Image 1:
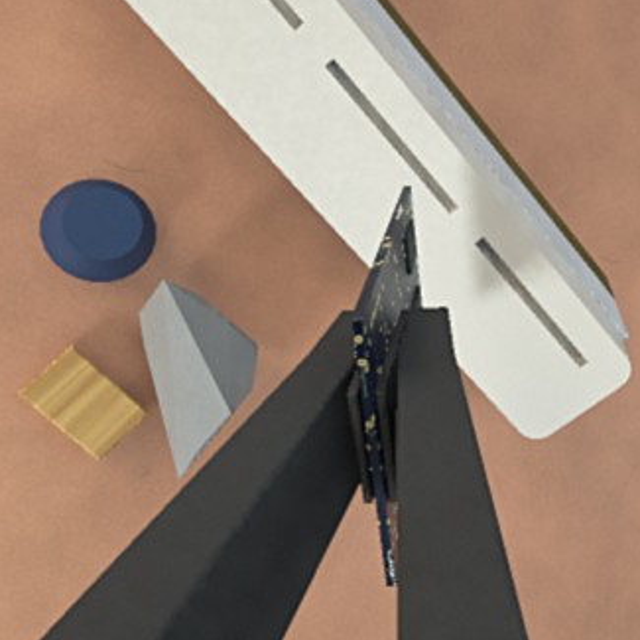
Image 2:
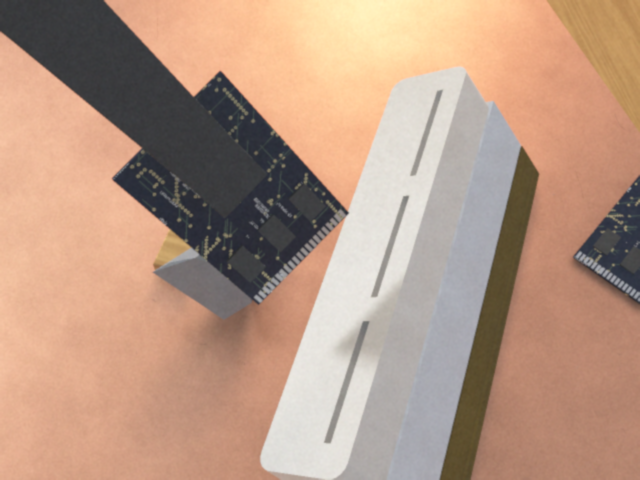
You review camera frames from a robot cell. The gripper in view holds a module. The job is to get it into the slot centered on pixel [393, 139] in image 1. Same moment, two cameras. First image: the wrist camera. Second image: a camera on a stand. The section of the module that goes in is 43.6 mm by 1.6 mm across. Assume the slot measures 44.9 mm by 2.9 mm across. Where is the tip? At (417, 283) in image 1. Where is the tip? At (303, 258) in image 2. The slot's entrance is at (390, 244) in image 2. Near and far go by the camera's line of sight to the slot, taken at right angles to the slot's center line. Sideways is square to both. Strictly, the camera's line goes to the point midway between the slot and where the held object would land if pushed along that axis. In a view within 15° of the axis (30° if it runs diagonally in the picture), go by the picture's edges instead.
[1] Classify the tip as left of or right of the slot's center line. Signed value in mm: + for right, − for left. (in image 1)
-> 15.7
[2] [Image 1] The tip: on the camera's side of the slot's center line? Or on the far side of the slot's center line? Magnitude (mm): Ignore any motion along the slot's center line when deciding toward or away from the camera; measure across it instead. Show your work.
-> Image 1: tip at (417, 283), slot at (393, 139)
Image 2: tip at (303, 258), slot at (390, 244)
Let g be the gap along the axis, d the offset away from image 1's camera, and s the offset to the right in image 1
s ≈ 15.7 mm
In image 1 it looks 24.2 mm out along the axis: 0.22 g + 0.96 d - 0.17 s = 24.2
In image 2 it looks 16.0 mm out along the axis: 0.74 g + 0.21 d - 0.64 s = 16.0
Solving: g = 29.2 mm, d = 21.3 mm
=> Far side, 21.3 mm
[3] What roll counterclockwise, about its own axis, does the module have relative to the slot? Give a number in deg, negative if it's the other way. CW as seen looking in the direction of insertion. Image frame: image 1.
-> -36
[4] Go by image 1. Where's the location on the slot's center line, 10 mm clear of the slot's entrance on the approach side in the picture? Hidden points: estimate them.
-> (389, 147)
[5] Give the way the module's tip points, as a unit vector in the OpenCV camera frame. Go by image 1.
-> [-0.03, -0.39, 0.92]
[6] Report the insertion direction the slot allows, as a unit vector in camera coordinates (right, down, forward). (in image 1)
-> [-0.03, -0.39, 0.92]
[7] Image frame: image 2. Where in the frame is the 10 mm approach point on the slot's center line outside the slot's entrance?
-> (377, 229)
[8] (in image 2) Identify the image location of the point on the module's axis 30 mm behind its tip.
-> (249, 206)
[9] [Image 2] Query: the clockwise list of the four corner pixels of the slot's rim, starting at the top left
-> (403, 196), (409, 195), (377, 297), (370, 297)
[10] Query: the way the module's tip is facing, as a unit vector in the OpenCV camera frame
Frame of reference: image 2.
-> [0.54, 0.56, 0.63]
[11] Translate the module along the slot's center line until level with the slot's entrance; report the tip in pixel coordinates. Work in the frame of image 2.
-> (348, 302)
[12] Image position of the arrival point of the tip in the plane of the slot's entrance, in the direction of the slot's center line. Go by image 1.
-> (426, 241)
